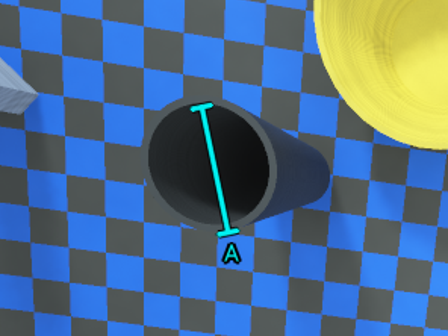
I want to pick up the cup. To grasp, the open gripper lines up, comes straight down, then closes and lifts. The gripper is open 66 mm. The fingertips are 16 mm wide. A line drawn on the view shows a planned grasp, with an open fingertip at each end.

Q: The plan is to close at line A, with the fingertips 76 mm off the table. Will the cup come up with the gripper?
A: Yes.
